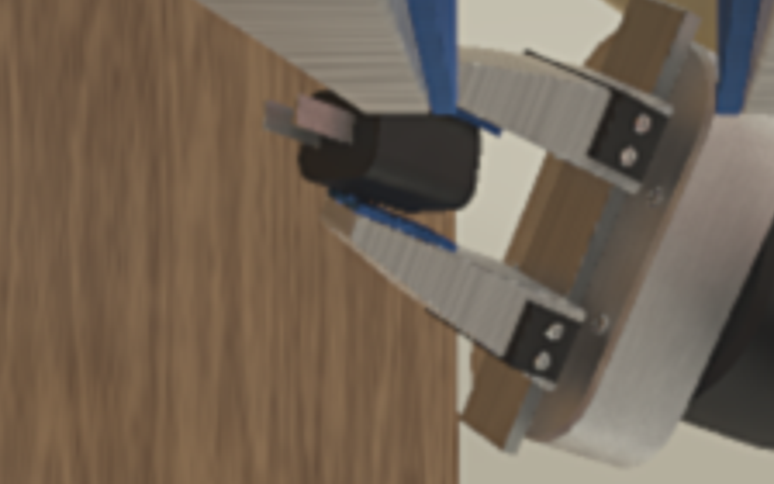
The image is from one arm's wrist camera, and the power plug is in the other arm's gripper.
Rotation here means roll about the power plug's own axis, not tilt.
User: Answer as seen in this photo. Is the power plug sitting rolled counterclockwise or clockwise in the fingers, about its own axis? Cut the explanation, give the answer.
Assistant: Counterclockwise
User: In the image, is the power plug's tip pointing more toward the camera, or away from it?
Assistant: Toward
